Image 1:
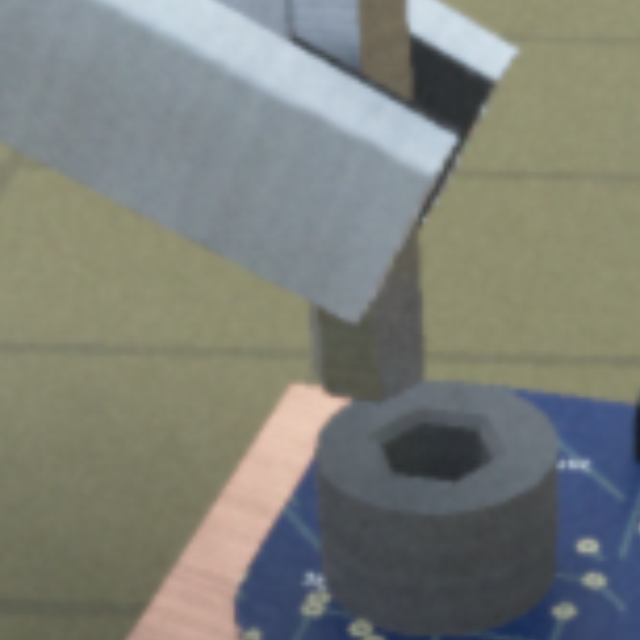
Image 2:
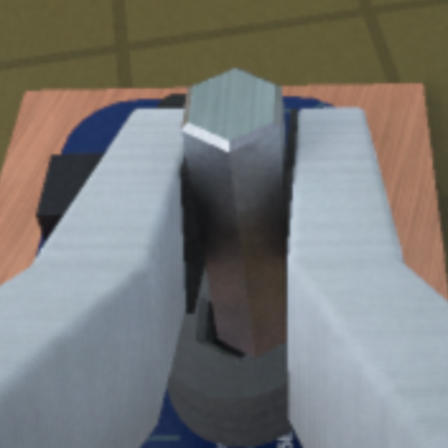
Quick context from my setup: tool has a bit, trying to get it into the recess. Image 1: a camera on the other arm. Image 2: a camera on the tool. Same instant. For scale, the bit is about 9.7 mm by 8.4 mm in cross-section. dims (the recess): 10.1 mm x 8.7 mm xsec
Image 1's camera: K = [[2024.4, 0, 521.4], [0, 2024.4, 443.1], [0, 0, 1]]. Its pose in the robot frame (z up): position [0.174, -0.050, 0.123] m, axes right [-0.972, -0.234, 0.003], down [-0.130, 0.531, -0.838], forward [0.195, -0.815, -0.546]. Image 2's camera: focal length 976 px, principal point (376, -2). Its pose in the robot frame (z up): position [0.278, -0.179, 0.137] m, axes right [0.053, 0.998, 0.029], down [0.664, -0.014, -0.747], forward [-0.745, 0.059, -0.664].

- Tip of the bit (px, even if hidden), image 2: (257, 320)
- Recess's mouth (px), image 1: (436, 443)
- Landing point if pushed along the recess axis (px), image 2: (261, 352)
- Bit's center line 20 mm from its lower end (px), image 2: (245, 217)
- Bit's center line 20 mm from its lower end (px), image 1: (355, 154)
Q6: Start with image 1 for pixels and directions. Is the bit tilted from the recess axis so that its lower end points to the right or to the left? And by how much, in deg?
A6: Right, 1 degree
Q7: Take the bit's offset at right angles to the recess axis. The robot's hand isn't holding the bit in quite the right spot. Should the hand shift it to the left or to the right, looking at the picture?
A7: It should shift it to the right.
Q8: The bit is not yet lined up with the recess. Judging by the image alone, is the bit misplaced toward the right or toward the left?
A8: Toward the left
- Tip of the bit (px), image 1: (369, 377)
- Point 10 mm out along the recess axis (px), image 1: (434, 341)
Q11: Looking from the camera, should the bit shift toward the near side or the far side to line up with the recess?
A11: Far side
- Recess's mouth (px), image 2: (241, 316)
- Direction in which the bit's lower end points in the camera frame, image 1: [0.01, 0.84, 0.54]
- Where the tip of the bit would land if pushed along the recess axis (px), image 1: (372, 451)
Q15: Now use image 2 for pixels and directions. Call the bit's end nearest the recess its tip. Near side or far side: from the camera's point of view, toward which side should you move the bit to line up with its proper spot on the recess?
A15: Far side
